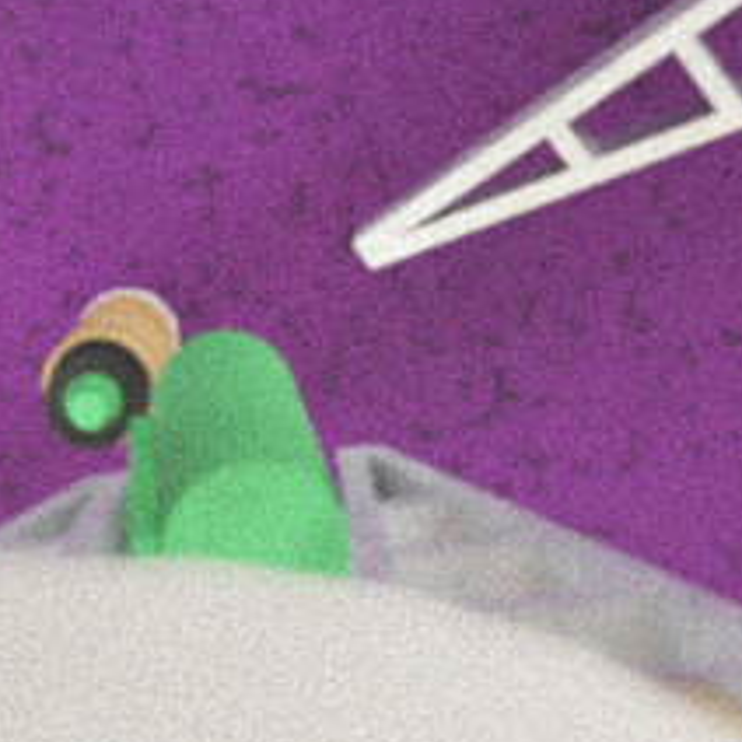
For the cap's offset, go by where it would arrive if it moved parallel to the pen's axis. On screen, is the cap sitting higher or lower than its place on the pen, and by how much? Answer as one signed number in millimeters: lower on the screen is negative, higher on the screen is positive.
+1.1 mm
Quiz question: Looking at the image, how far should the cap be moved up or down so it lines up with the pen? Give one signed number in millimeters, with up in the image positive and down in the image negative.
-1.1 mm
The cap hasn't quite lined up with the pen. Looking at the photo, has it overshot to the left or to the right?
It has overshot to the right.
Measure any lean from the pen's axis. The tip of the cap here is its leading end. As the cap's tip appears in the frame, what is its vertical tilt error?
Tip tilted up
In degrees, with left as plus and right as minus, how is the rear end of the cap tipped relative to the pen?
-4.4°
